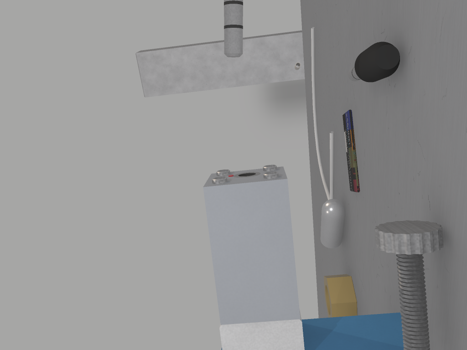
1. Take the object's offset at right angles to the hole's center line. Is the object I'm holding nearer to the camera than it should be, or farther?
It's nearer than it should be.
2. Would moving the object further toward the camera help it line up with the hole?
No
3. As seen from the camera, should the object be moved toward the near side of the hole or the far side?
far
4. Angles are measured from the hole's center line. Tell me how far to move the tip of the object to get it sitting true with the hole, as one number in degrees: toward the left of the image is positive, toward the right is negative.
-6°
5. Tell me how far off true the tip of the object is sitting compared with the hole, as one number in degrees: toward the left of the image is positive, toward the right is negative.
6°
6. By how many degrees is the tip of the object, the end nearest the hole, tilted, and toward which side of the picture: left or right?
6° to the left
